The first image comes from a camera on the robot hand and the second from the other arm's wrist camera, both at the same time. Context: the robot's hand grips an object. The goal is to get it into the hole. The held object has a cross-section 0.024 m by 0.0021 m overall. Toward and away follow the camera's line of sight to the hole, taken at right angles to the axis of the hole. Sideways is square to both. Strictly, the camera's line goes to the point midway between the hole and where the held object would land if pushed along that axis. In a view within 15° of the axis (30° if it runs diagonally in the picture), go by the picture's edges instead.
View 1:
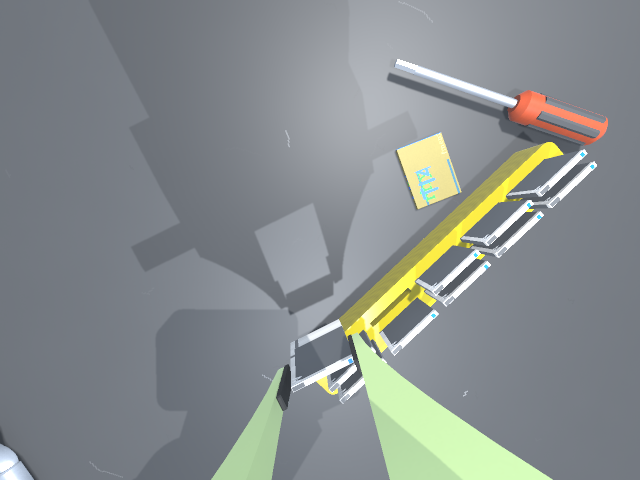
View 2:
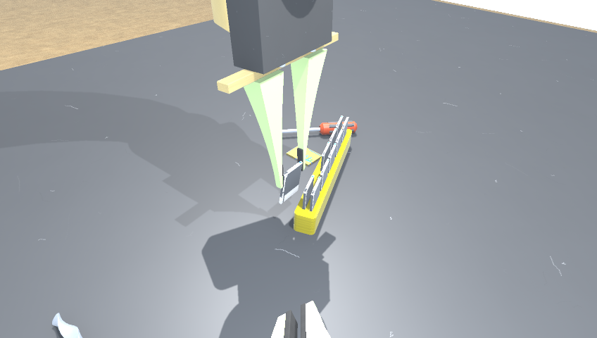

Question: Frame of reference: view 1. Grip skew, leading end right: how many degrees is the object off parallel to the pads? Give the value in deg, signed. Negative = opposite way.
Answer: -3

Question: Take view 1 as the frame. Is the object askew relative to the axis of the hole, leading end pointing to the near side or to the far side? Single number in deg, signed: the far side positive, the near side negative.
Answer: -4

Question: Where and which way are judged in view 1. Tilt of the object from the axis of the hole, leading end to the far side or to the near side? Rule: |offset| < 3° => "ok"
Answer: near side

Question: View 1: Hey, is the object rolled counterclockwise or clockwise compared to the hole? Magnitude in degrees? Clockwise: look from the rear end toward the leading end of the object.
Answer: 18° clockwise

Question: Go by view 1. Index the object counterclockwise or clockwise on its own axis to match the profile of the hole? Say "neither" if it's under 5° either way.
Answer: counterclockwise

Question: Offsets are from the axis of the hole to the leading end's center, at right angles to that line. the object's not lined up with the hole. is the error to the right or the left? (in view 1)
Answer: to the left

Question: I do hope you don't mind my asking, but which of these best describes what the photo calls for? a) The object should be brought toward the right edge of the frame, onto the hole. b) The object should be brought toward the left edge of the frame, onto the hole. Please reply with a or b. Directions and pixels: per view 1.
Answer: a

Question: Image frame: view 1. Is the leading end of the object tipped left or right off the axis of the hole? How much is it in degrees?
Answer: 2° left

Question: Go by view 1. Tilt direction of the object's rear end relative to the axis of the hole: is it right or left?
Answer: right
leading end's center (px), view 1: [315, 332]
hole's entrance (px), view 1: [390, 307]
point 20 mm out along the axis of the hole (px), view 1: [405, 322]
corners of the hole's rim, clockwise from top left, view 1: [369, 323], [408, 287], [411, 291], [373, 327]
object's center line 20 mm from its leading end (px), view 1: [320, 356]
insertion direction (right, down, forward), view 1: [-0.04, -0.07, 1.00]
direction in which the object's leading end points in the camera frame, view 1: [-0.10, -0.13, 0.99]
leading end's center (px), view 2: [288, 196]
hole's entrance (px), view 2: [316, 181]
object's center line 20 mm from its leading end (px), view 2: [291, 178]
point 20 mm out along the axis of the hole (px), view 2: [318, 163]
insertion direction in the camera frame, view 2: [-0.05, 0.80, 0.60]
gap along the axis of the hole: 2 mm
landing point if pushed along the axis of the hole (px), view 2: [288, 198]
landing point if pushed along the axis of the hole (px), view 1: [315, 330]

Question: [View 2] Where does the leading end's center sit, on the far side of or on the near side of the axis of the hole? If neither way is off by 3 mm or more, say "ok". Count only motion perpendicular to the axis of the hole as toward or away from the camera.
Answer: near side

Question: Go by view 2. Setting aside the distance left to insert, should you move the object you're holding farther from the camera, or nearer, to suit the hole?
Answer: Farther
